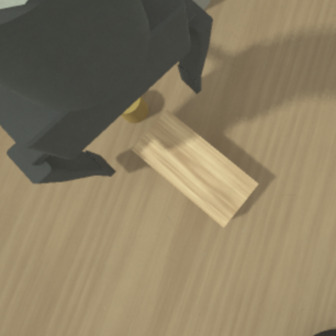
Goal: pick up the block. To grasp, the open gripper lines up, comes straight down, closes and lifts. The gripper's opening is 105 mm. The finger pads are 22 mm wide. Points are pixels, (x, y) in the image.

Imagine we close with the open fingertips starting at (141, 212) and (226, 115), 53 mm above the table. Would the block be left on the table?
Yes.
